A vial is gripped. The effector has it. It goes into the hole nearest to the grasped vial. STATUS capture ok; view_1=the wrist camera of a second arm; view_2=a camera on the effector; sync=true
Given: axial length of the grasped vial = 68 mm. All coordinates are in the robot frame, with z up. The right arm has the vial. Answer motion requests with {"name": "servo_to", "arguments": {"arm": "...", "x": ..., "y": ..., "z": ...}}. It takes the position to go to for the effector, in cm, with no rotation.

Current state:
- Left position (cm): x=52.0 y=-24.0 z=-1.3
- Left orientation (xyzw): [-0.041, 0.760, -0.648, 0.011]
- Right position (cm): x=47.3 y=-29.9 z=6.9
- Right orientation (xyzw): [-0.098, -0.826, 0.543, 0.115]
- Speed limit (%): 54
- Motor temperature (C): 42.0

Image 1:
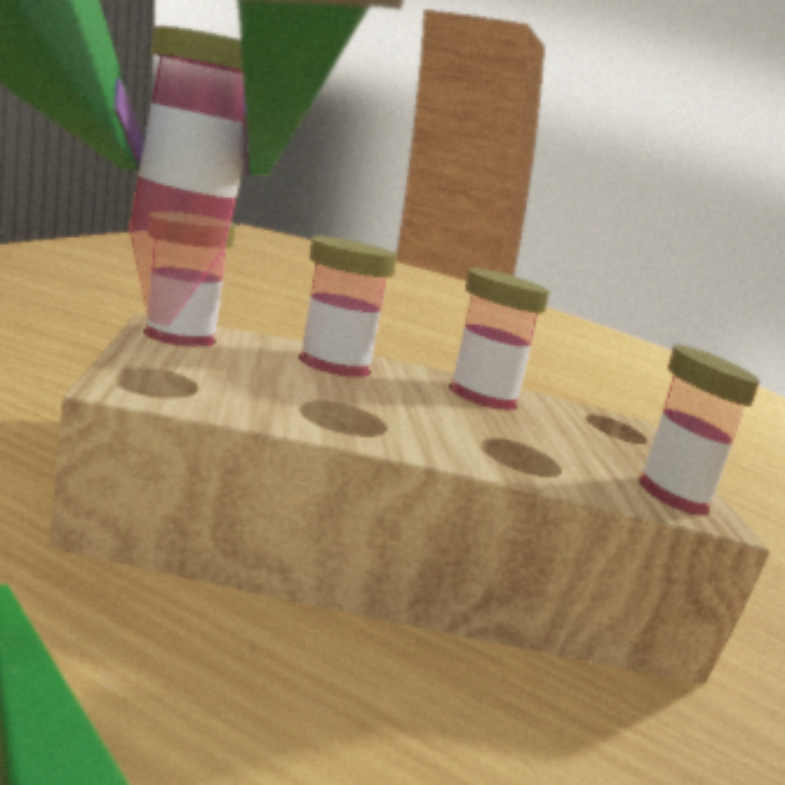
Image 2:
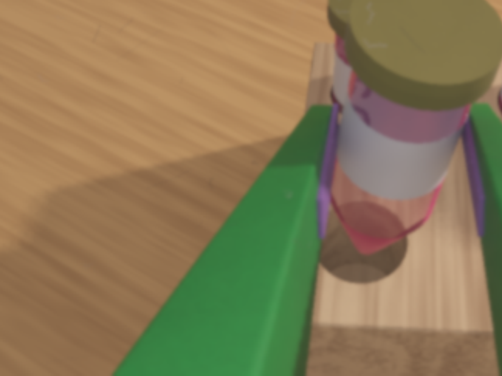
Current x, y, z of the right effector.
x=47.3 y=-29.9 z=6.9
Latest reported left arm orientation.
[-0.041, 0.760, -0.648, 0.011]
